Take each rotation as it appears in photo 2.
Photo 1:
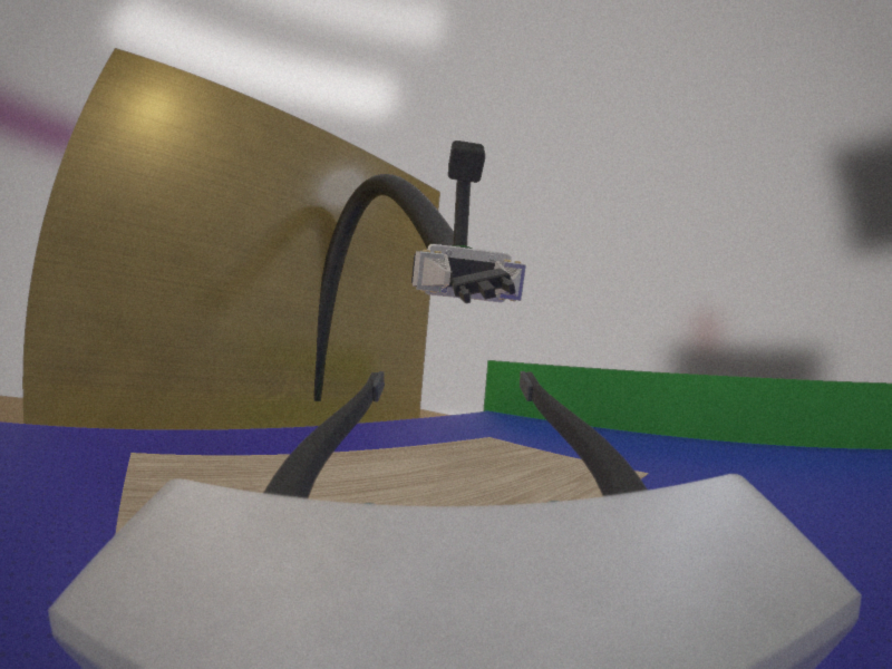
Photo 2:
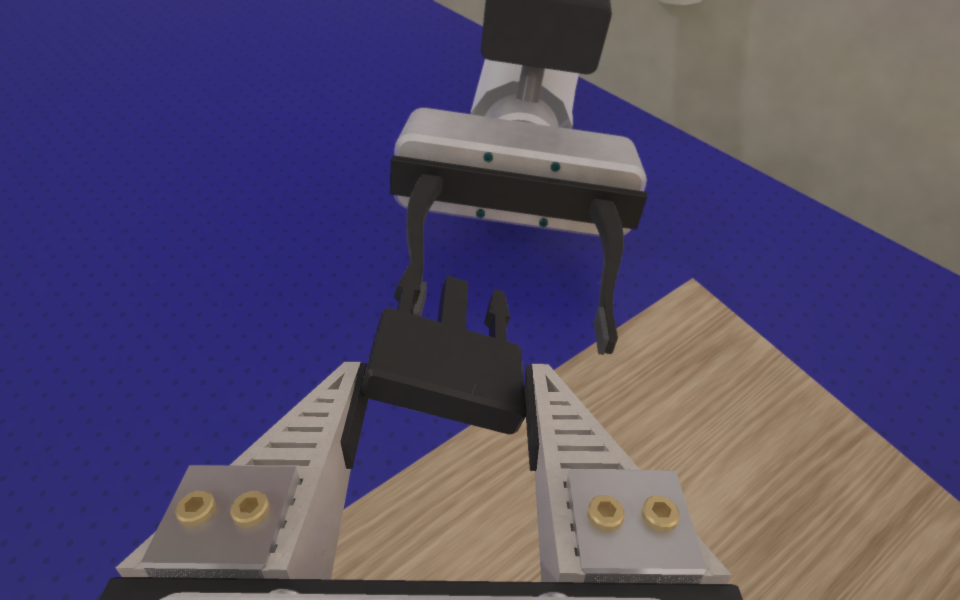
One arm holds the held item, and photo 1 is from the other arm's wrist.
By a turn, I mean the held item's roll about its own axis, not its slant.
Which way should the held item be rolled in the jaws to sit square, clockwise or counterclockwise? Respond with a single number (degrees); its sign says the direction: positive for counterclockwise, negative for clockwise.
19

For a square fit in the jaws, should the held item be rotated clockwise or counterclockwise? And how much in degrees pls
19° counterclockwise
